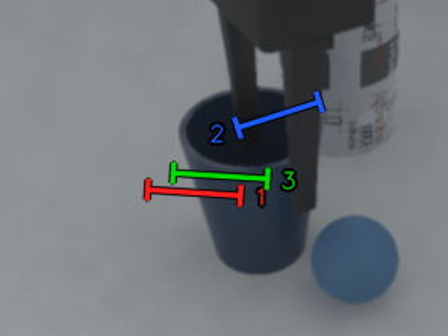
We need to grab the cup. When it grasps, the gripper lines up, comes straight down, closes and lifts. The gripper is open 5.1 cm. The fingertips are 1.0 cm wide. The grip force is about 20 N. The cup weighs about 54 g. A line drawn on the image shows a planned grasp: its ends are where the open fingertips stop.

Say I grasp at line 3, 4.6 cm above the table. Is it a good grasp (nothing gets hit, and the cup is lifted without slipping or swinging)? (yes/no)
yes
